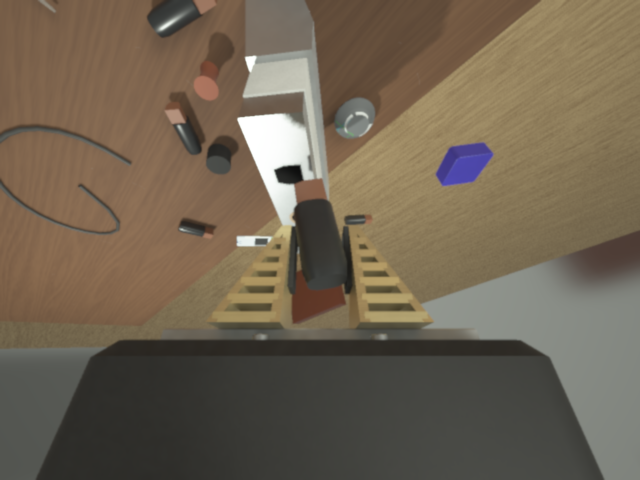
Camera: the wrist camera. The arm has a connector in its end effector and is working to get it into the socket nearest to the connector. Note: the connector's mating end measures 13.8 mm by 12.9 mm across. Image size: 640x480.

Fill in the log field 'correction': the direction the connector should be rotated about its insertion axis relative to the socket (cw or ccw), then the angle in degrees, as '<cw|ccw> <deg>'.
ccw 6
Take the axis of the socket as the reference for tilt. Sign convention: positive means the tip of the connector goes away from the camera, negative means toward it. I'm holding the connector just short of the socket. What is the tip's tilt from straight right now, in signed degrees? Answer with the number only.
3
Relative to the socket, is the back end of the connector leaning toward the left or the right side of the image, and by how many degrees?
Toward the right side, 10 degrees
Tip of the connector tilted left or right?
Left
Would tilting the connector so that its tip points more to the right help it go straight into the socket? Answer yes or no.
yes
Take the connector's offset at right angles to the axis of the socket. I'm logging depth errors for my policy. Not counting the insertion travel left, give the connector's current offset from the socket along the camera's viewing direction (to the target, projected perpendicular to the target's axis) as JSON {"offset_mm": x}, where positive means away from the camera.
{"offset_mm": -2}
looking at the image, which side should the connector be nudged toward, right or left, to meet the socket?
left
